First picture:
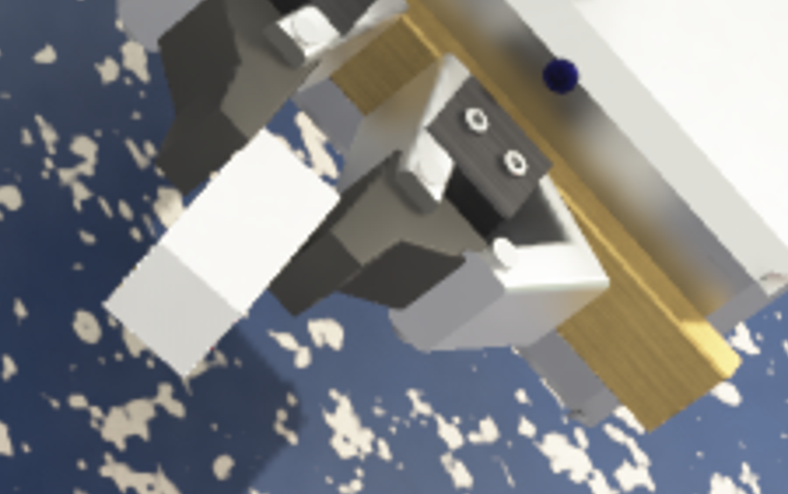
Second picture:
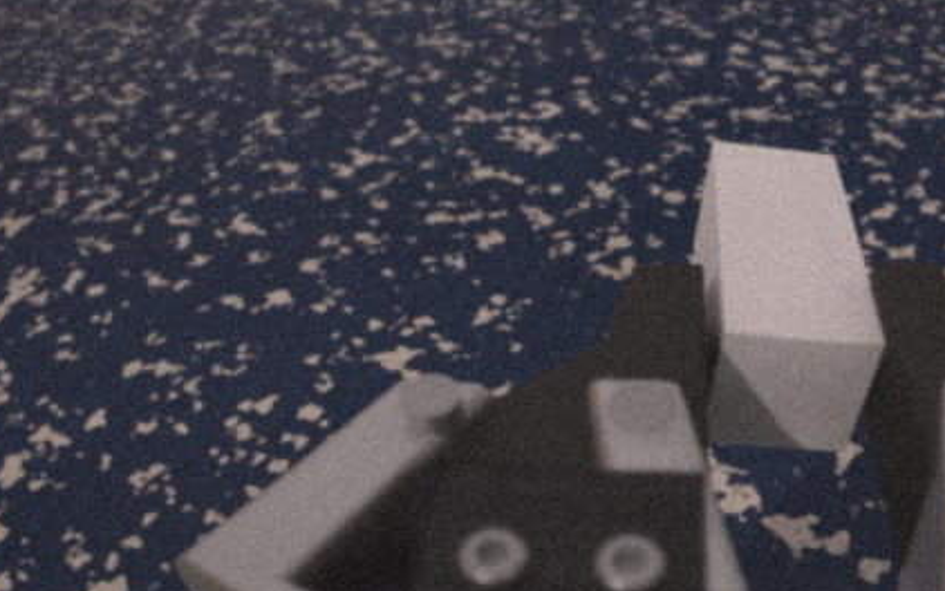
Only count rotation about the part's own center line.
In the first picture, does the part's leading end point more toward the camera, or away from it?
toward

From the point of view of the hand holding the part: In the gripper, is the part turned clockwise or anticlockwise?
clockwise

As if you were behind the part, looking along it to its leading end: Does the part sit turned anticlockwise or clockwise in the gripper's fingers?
clockwise
